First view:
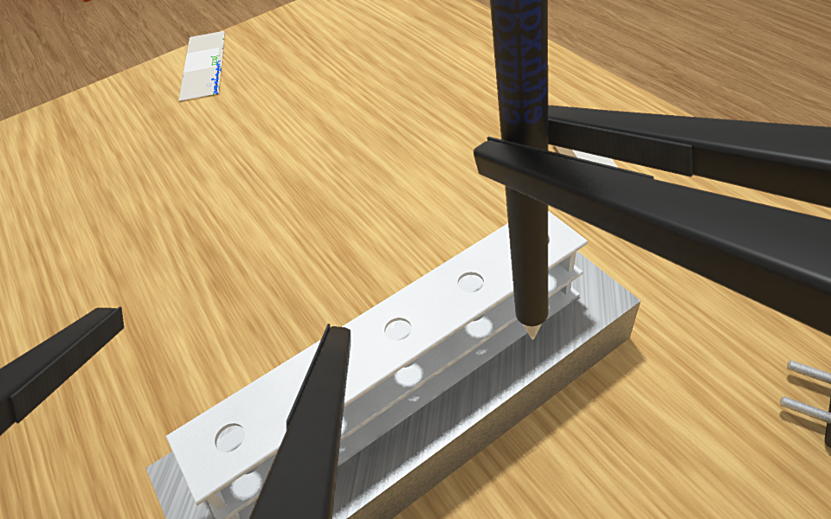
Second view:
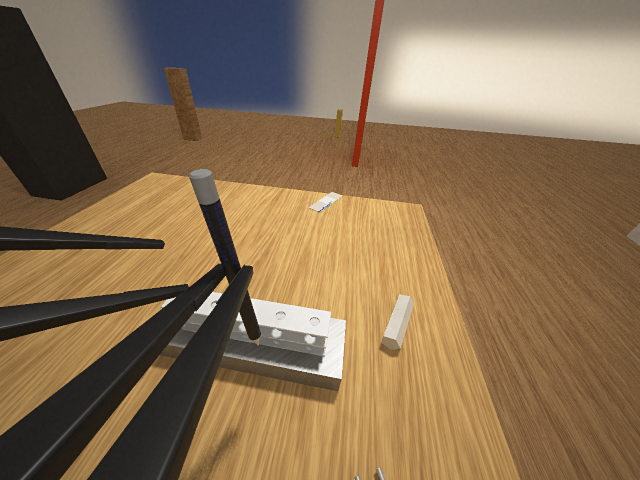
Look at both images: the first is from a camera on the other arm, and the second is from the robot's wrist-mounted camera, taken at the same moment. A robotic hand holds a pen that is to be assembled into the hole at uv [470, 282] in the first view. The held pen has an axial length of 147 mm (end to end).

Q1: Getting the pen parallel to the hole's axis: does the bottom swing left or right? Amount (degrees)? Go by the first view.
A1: Left, 3°

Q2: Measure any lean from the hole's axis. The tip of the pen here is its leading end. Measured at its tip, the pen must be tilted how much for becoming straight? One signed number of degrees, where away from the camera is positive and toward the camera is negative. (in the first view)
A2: -3°

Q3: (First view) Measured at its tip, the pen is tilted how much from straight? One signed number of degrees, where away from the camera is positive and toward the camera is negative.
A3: +3°

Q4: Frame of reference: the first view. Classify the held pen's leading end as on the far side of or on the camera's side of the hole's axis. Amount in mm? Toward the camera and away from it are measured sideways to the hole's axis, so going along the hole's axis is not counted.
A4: Camera's side, 36 mm

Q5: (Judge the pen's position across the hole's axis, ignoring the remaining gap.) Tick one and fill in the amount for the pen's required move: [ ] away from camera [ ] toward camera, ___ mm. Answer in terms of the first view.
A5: Away from camera, 36 mm
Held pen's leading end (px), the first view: (532, 338)
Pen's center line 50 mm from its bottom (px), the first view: (528, 241)
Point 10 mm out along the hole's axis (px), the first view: (469, 265)
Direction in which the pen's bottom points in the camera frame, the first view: [0.17, 0.60, 0.78]
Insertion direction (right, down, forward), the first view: [0.11, 0.65, 0.75]
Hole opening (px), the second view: (280, 315)
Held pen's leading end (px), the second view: (258, 345)
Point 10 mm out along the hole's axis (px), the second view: (280, 309)
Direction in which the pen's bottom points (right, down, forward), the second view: [0.04, 0.79, 0.61]
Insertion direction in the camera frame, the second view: [-0.04, 0.79, 0.62]
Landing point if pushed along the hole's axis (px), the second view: (260, 354)
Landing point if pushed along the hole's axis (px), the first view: (530, 364)
